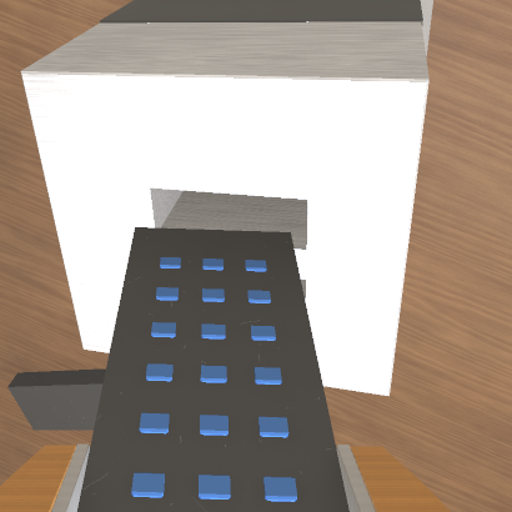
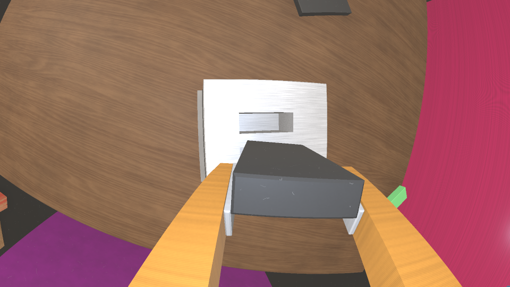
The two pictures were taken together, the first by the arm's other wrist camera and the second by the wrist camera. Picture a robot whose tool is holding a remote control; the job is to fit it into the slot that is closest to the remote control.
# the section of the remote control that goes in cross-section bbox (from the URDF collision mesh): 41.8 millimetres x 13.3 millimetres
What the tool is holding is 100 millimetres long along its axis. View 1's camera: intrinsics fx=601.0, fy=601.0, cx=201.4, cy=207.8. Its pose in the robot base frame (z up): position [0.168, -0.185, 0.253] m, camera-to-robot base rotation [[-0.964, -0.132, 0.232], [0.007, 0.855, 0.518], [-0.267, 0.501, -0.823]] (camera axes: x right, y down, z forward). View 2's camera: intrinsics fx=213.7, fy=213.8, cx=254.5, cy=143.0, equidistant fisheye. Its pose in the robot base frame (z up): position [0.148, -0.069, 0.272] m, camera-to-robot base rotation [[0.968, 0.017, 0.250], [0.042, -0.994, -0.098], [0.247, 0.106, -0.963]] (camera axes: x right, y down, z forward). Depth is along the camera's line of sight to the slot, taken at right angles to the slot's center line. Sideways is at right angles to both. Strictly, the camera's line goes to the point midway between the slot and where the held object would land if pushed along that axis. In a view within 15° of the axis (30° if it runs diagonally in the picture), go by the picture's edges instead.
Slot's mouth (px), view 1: (227, 218)
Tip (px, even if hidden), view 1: (211, 248)
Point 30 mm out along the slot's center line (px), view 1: (198, 283)
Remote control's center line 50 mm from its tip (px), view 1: (212, 387)
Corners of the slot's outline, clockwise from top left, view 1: (149, 187), (307, 199), (306, 249), (155, 235)
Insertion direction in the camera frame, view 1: [0.27, -0.50, 0.82]
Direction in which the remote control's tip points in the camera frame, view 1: [0.01, -0.51, 0.86]
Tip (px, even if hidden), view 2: (274, 151)
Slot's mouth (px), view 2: (267, 156)
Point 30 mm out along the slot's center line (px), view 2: (281, 163)
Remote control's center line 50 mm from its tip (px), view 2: (281, 164)
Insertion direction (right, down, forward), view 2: [-0.25, -0.11, 0.96]
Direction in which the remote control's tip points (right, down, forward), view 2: [0.01, -0.11, 0.99]
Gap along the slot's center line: 8 mm
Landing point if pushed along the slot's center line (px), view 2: (270, 149)
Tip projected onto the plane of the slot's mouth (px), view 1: (219, 232)

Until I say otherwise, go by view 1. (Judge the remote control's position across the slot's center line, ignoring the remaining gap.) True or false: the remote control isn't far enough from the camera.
False

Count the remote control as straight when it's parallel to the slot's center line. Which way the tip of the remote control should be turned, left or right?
It should be turned to the right.

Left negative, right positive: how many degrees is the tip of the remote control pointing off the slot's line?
-14°

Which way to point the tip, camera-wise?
Toward the camera.

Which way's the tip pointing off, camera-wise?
Away from the camera.

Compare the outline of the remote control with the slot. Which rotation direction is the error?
Clockwise

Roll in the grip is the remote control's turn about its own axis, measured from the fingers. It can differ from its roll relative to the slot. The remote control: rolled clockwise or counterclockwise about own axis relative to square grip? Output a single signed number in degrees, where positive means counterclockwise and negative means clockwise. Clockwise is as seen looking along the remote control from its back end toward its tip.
-2

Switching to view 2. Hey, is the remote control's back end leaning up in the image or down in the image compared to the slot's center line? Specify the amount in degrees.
Down, 7°

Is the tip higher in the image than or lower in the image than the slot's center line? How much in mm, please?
Higher, 6 mm
